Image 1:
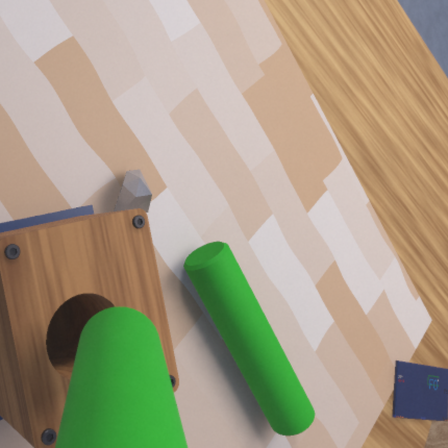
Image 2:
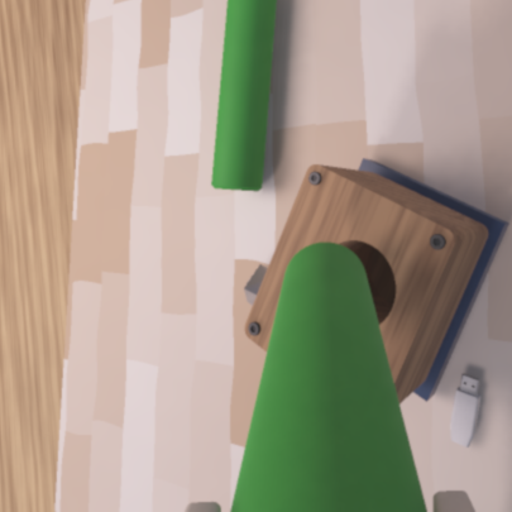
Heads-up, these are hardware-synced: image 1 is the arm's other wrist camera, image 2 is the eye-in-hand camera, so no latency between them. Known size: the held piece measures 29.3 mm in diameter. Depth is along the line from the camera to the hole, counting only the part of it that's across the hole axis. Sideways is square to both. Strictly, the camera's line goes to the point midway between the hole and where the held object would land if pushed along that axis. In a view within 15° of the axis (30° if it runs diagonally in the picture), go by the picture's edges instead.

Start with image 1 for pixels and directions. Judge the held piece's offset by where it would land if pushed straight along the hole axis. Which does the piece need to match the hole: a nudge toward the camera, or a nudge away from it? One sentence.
It needs a nudge toward the camera.
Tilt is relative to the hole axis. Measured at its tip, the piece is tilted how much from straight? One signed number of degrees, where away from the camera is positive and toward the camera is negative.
+26°
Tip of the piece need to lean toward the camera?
Yes
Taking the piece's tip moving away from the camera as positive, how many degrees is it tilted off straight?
26°
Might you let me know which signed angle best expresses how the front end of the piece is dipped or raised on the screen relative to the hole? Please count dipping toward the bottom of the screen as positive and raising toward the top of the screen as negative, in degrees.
-18°
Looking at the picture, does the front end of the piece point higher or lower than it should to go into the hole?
higher
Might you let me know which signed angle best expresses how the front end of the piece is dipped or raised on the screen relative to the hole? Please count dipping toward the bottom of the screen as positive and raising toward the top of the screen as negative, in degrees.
-18°
